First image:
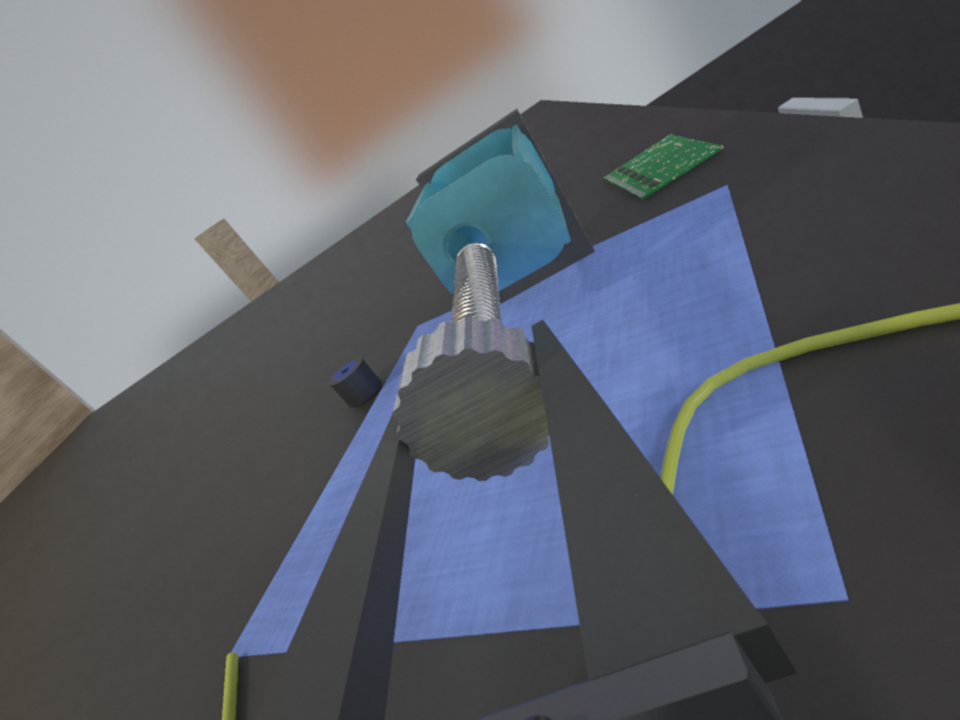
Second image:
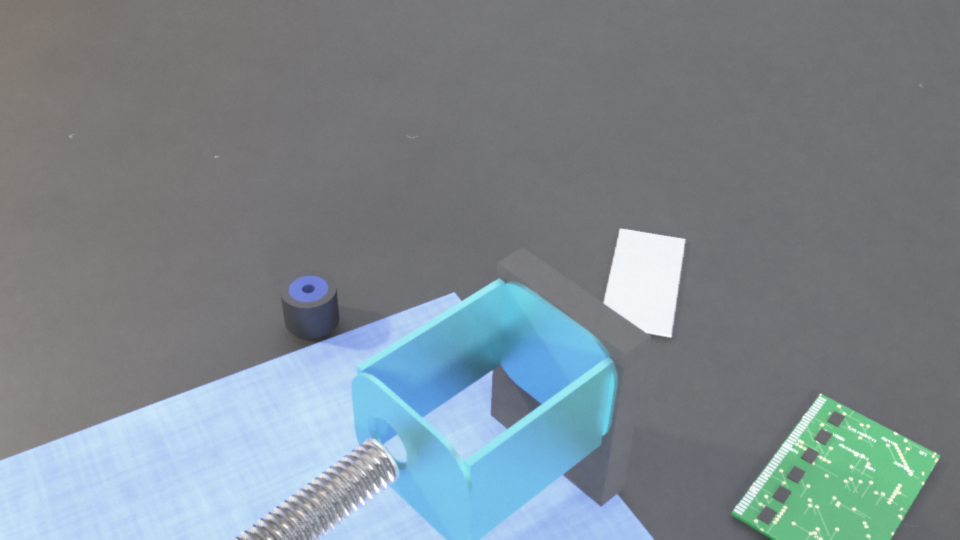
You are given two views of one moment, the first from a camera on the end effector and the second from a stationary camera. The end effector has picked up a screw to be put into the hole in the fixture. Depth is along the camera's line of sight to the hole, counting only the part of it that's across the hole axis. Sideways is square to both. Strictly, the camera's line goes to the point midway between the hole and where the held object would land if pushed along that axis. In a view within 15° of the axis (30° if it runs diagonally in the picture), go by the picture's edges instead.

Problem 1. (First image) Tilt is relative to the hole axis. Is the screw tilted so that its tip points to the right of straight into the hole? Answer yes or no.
no

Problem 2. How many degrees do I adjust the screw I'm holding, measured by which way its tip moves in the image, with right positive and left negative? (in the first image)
3°

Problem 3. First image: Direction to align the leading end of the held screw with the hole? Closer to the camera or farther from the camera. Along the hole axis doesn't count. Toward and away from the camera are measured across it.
Closer

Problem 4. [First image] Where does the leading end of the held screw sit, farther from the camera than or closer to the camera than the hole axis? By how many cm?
Farther, 0.60 cm

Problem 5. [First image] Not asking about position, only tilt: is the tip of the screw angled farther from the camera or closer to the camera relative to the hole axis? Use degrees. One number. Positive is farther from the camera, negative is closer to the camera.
1

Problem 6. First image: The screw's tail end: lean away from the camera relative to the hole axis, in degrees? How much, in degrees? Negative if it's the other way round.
-1
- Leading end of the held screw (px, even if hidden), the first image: x=476, y=261
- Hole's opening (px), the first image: x=467, y=246
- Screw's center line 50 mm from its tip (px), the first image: x=476, y=305
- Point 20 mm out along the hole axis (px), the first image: x=465, y=261
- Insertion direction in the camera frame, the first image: [0.04, -0.51, 0.86]
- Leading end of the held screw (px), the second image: x=383, y=458
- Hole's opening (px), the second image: x=387, y=442
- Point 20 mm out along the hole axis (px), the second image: x=345, y=470
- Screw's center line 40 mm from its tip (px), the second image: x=301, y=521
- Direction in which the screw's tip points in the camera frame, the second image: [0.70, -0.48, 0.52]
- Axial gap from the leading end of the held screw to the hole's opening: 0.23 cm
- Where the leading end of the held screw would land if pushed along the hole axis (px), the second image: x=388, y=455
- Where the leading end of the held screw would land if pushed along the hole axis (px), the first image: x=476, y=260

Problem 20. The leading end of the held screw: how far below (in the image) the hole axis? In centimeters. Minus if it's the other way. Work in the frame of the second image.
0.43

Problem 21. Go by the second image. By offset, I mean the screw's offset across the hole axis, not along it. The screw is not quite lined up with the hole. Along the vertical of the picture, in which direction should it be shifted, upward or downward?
Upward

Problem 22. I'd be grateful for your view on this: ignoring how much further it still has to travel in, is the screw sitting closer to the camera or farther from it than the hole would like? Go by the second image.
farther

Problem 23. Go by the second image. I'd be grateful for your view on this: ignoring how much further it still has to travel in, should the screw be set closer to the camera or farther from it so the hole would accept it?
closer
